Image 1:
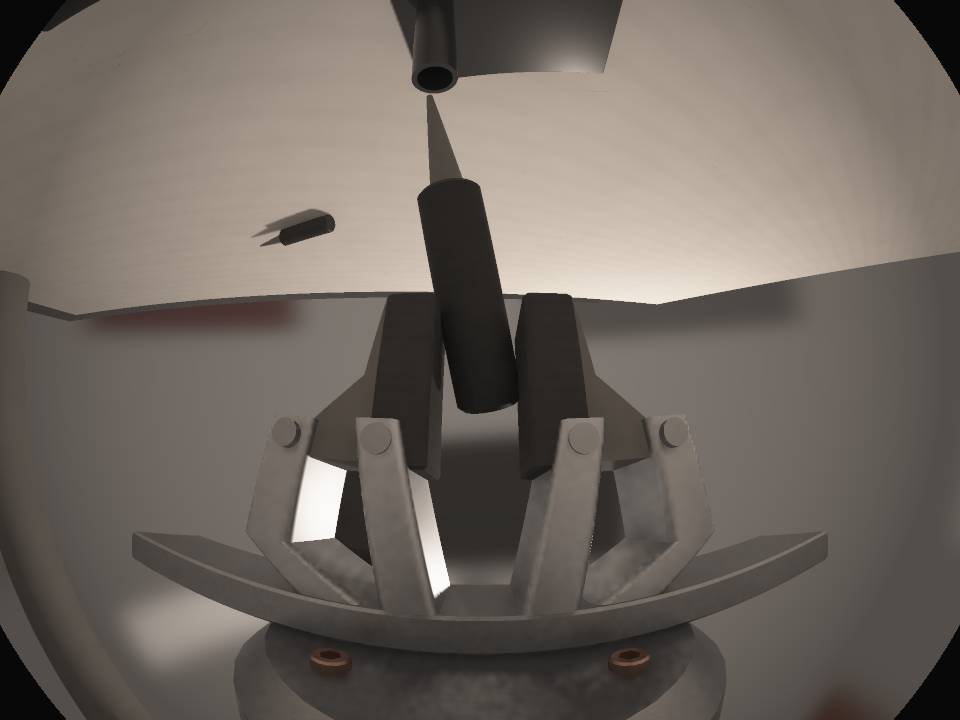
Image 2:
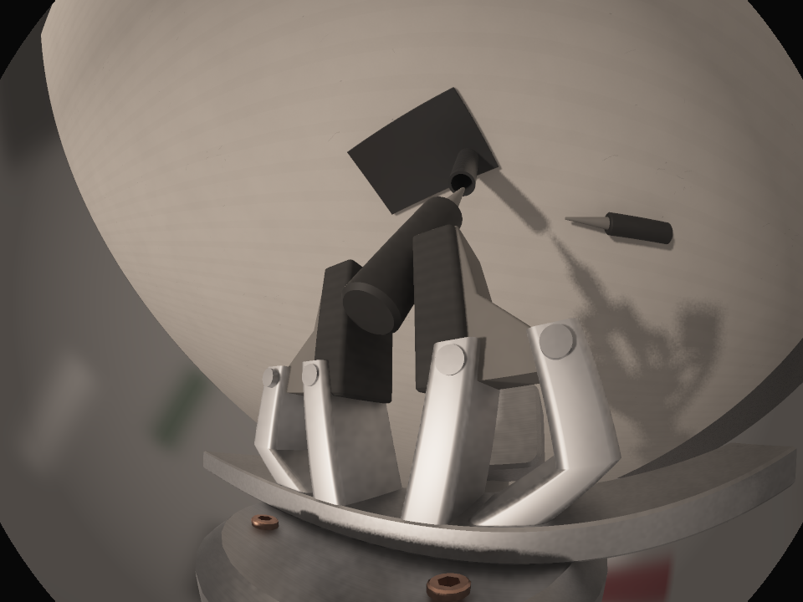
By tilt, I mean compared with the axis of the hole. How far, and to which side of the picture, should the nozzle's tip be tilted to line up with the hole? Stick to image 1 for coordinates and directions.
8° to the right

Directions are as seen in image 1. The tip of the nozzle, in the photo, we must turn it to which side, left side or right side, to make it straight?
right

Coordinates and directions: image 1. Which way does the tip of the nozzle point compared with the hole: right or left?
Left

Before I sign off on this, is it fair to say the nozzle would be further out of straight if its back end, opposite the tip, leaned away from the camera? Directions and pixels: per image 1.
Yes

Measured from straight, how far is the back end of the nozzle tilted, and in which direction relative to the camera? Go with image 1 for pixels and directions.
5°, away from the camera

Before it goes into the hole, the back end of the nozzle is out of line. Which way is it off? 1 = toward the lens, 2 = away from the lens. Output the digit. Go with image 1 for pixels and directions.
2

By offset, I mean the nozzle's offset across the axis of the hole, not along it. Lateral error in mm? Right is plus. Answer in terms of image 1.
-1.2 mm
